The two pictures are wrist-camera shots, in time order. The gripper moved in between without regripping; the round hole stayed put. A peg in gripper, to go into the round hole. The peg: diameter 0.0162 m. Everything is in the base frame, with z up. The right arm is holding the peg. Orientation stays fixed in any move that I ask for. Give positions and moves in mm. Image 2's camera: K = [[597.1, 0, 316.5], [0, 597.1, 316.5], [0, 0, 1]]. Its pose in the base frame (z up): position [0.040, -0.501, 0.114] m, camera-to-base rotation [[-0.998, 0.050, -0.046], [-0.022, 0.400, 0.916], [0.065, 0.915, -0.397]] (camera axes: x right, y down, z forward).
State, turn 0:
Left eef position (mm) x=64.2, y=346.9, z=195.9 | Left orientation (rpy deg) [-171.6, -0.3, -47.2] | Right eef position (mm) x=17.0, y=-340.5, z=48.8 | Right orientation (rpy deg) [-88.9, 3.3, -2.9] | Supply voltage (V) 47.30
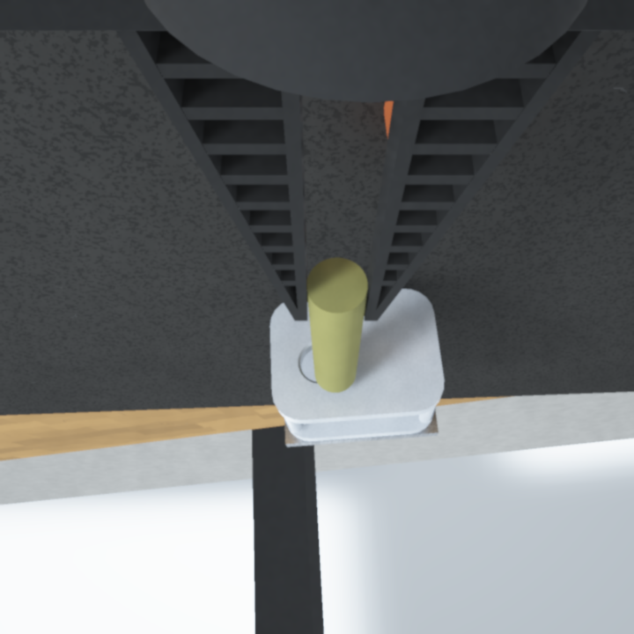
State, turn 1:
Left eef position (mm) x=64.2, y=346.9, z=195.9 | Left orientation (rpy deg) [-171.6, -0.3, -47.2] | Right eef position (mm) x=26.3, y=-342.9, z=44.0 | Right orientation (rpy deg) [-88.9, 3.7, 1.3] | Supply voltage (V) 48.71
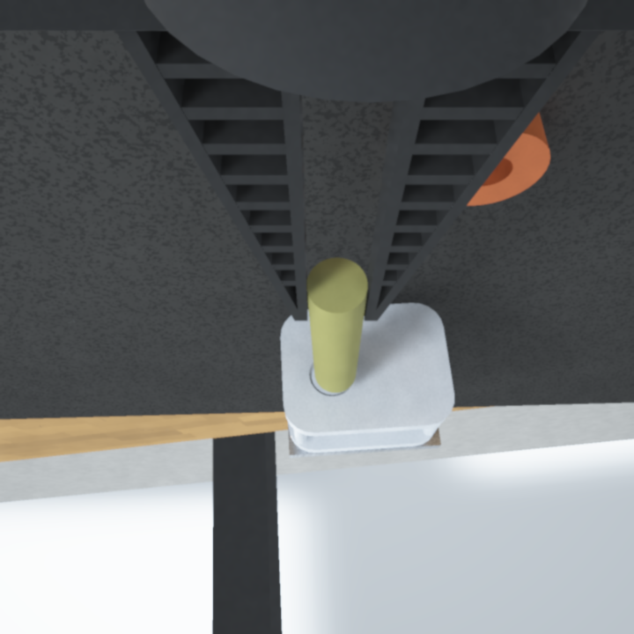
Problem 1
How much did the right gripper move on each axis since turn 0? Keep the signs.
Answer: x=9.3, y=-2.4, z=-4.8
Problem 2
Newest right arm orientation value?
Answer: [-88.9, 3.7, 1.3]
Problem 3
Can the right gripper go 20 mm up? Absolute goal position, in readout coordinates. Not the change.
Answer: x=26.3, y=-342.9, z=64.0
